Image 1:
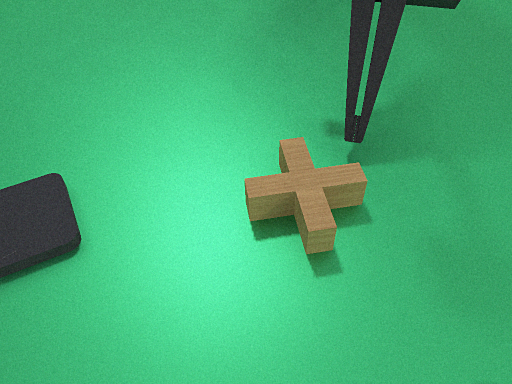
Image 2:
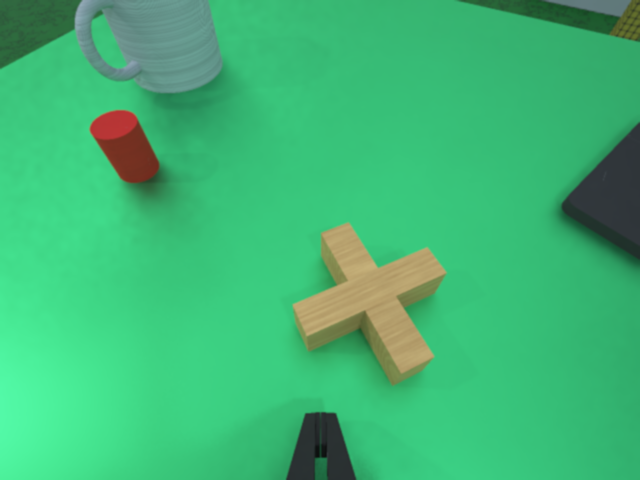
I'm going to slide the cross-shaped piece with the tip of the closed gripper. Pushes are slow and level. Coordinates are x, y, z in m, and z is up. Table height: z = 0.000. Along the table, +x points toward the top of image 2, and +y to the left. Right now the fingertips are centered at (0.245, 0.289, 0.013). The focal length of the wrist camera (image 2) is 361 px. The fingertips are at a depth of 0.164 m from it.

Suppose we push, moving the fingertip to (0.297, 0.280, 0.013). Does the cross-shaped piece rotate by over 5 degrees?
Yes
